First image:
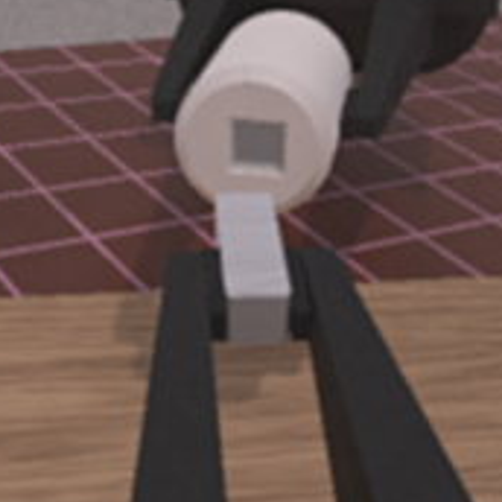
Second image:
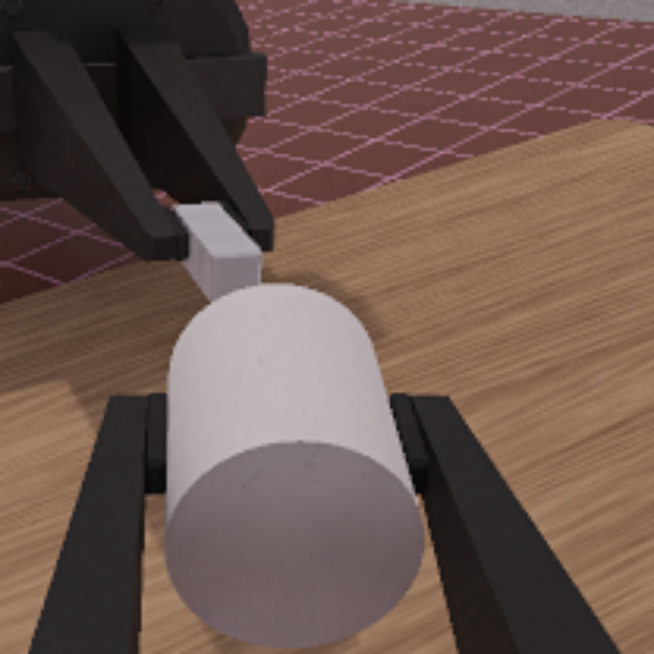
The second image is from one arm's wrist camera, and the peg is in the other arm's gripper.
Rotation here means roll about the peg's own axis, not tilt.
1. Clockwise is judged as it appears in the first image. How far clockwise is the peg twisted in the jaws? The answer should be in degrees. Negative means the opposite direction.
0
